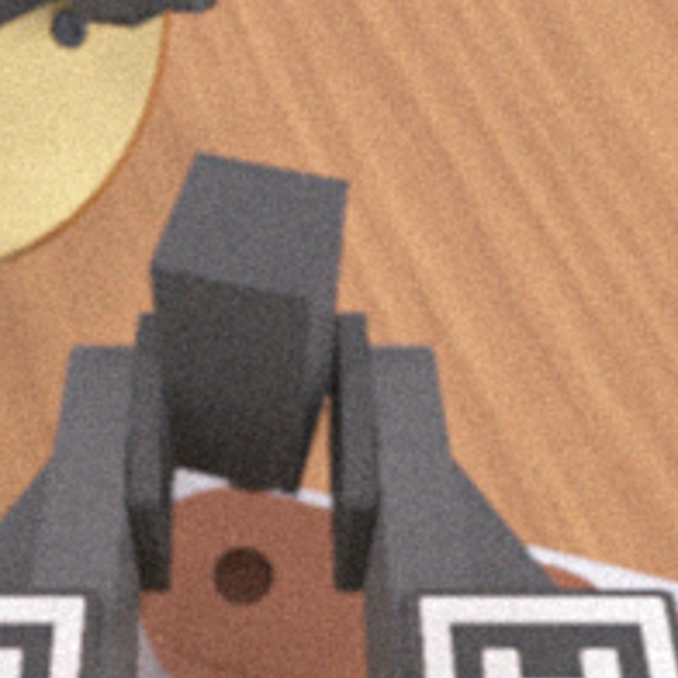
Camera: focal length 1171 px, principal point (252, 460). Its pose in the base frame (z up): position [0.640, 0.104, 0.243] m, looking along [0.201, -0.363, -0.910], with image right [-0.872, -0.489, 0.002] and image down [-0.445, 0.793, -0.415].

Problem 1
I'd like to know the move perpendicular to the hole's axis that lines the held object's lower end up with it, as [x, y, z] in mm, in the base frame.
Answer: [0.2, 1.4, 0.0]
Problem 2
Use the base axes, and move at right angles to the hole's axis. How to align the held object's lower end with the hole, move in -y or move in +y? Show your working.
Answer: Move right ≈ -0.9 mm, along [-0.87, -0.49, 0.00]
Move away from the camera ≈ -1.1 mm, along [0.49, -0.87, 0.00]
y: -0.9 × -0.49 + -1.1 × -0.87 = 1.4 mm
=> +y
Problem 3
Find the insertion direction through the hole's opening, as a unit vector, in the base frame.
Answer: [0.00, 0.00, -1.00]
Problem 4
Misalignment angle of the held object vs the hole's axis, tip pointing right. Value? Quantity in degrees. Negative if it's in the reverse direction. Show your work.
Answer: Tip at (251, 464)
30 mm back along its center line: (251, 227)
If it were straight, that would be at (252, 274)
The difference has a component of 0.5 px left
At about 15.14 px/mm, that's 0.5 / 15.14 = 0.0 mm
Its tail end leans asin(0.0 / 30) = 0° that way
=> 0
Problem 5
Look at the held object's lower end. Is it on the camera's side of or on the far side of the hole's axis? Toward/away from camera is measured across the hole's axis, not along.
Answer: Far side
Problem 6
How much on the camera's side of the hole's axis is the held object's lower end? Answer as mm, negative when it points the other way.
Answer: -1.1
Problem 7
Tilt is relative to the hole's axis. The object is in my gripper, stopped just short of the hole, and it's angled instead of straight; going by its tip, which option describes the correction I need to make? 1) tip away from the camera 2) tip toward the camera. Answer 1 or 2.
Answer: 1
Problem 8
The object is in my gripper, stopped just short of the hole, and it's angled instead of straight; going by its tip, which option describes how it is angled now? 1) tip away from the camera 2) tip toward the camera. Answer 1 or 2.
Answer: 2
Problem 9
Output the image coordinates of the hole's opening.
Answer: (243, 575)
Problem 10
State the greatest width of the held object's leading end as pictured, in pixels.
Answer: 70 px
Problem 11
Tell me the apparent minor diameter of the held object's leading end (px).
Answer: 59 px
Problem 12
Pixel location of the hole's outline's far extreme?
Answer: (243, 545)
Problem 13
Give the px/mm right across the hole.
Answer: 9.2
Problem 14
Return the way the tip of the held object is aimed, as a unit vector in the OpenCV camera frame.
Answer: [0.00, 0.53, 0.85]
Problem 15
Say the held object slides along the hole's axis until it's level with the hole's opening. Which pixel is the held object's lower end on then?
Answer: (251, 566)
